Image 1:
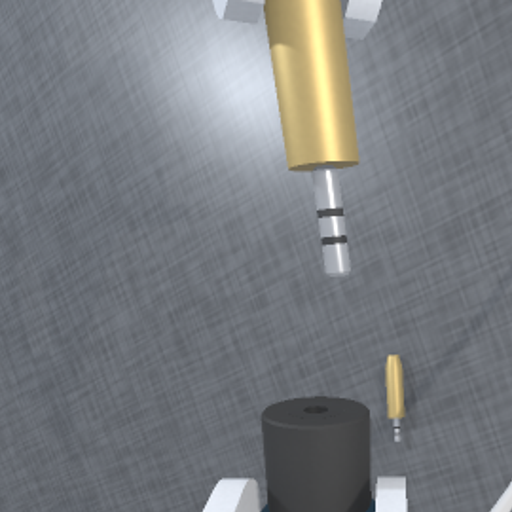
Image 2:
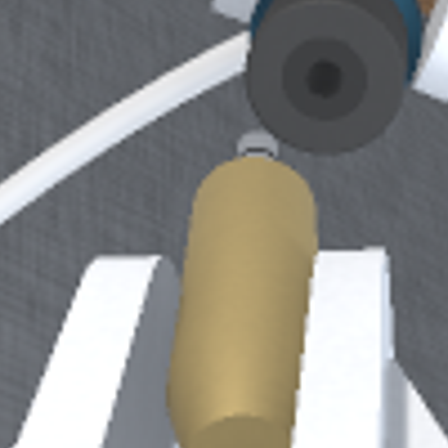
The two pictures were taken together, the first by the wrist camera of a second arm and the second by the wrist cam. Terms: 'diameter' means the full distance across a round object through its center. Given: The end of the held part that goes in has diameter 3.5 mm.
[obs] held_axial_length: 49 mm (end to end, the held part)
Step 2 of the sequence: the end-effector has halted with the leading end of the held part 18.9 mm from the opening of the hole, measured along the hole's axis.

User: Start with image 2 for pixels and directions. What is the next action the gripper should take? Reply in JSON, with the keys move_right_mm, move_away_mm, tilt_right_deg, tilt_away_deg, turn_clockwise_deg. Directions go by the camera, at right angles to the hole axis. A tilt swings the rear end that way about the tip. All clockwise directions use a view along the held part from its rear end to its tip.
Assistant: {"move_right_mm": 3.8, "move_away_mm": -2.5, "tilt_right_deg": -6, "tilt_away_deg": -2, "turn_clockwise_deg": 0}
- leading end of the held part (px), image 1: [338, 275]
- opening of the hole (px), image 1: [316, 410]
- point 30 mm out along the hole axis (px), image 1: [305, 187]
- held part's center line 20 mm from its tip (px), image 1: [317, 115]
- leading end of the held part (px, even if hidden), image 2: [257, 148]
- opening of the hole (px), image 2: [324, 79]
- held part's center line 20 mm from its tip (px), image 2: [252, 246]
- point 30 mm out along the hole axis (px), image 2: [296, 178]
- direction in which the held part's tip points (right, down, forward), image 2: [-0.10, -0.42, 0.90]
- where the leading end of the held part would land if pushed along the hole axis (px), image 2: [280, 89]
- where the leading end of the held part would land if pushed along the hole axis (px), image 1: [342, 405]
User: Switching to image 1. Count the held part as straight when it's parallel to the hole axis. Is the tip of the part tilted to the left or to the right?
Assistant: The tip is tilted to the right.
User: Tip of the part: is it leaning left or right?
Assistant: Right.
